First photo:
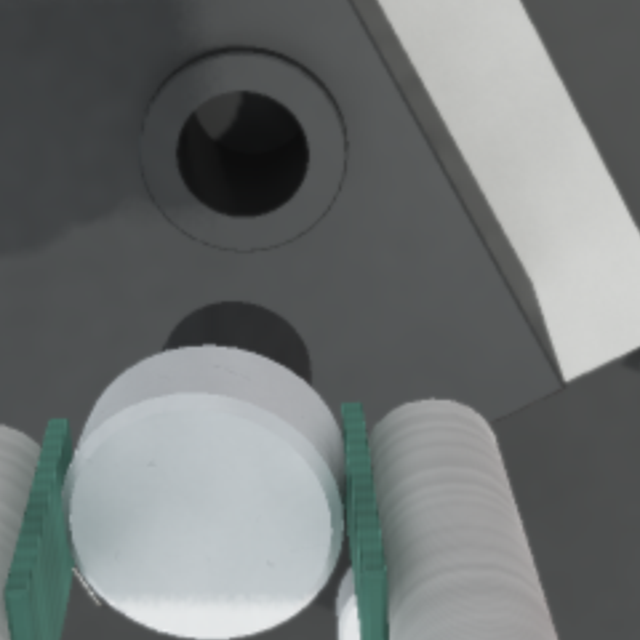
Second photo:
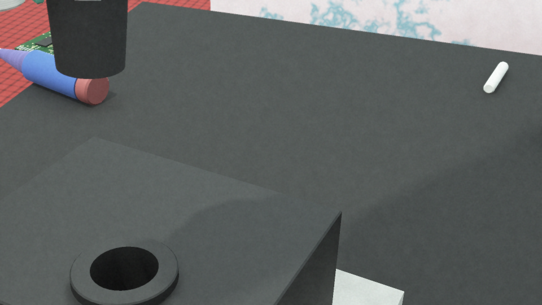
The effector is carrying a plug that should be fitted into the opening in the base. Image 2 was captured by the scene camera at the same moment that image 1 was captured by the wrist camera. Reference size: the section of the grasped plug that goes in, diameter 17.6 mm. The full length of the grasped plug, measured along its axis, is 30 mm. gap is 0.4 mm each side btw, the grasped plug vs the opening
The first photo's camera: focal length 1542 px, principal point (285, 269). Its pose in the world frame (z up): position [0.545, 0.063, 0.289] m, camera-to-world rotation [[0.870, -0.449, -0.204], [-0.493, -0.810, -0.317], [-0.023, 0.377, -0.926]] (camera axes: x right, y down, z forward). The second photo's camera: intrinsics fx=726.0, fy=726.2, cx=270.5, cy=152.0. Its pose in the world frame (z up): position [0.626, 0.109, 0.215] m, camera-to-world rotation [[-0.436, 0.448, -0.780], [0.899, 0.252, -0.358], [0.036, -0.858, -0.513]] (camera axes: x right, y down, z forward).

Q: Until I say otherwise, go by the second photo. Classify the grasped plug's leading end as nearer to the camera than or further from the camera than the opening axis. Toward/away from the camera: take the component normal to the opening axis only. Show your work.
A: The second photo: leading end at (90, 65), opening at (124, 267)
The first photo: leading end at (236, 370), opening at (242, 155)
Let g be the gap along the axis, d the offset away from the second photo's camera, and s the offset to the right in the second photo
s ≈ -3.6 mm
In the second photo it looks 47.0 mm out along the axis: 0.77 g + 0.64 d + 0.01 s = 47.0
In the first photo it looks 22.1 mm out along the axis: 0.31 g + 0.93 d - 0.2 s = 22.1
Solving: g = 58.1 mm, d = 3.6 mm
=> Further

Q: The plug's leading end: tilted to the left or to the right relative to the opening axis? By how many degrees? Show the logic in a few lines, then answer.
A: Leading end at (90, 65)
10 mm back along its center line: (88, 24)
If it were straight, that would be at (86, 24)
The difference has a component of 2.0 px to the right
At about 4.57 px/mm, that's 2.0 / 4.57 = 0.4 mm
Its back end leans asin(0.4 / 10) = 2° that way, so its leading end points to the left
=> 2° left

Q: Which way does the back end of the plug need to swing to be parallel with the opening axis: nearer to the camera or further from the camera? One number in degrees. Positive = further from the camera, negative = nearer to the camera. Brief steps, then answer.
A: If it were straight, the plug would be seen about 66° from end-on
It's seen about 67° from end-on
Its back end leans 67 - 66 = 1° further from the camera, so its leading end points nearer to the camera
=> -1
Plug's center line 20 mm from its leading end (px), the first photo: (213, 466)
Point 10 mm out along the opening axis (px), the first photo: (238, 178)
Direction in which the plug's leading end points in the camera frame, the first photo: [0.07, -0.38, 0.92]
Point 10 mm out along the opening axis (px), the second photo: (121, 238)
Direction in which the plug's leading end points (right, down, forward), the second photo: [-0.07, 0.87, 0.48]
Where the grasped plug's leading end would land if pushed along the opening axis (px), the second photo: (110, 261)
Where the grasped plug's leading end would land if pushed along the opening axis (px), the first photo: (258, 187)

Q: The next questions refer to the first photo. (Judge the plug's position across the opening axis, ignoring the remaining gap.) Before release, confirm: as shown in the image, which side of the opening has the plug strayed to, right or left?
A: Right

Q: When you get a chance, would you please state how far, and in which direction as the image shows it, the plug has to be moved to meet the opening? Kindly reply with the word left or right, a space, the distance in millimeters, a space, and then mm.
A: left 2.7 mm
